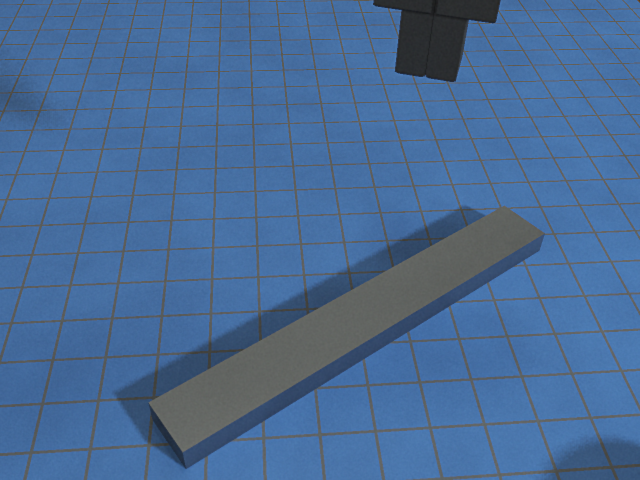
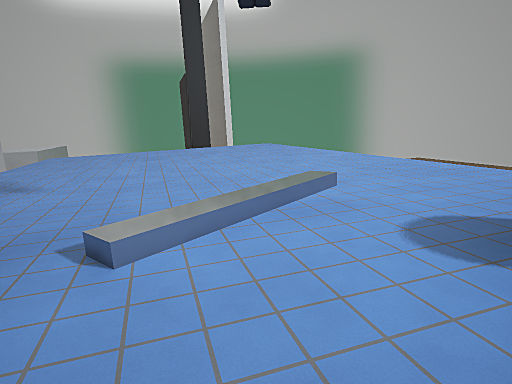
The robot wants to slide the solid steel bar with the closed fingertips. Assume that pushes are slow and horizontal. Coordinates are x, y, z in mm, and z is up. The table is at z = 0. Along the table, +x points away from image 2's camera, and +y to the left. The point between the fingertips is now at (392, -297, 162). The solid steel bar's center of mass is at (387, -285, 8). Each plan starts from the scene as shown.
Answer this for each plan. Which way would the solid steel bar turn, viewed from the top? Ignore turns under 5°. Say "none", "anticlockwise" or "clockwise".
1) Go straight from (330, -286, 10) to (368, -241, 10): clockwise
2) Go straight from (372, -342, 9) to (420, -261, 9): anticlockwise
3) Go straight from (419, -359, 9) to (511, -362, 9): anticlockwise
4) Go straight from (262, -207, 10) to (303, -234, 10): none
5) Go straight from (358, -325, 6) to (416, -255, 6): anticlockwise
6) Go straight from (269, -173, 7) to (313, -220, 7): none
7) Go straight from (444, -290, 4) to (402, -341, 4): clockwise
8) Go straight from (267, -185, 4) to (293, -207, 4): none
